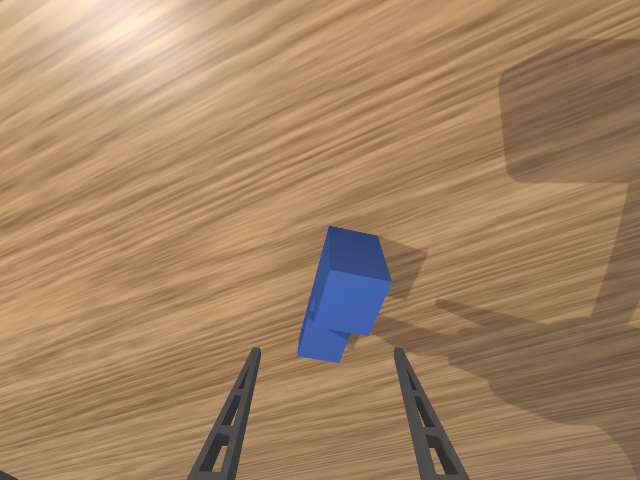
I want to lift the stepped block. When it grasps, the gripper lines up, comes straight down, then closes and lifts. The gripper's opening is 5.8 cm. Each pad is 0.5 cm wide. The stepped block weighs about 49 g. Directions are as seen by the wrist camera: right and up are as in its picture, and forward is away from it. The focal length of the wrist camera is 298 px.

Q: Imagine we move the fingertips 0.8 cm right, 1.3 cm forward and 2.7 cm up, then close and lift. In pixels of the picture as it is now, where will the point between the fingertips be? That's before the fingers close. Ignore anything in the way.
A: [342, 285]

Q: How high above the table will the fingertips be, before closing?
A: 2.4 cm

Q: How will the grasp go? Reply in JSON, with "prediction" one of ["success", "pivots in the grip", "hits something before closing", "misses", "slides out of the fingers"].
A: {"prediction": "success"}

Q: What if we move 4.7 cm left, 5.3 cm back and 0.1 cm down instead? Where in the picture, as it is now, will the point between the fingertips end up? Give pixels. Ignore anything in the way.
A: [145, 435]

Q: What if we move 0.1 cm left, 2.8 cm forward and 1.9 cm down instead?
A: [323, 368]

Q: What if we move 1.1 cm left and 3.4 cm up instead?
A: [302, 274]

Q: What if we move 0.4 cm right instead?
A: [336, 351]

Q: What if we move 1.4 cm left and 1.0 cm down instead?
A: [295, 373]

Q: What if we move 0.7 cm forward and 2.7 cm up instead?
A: [326, 287]
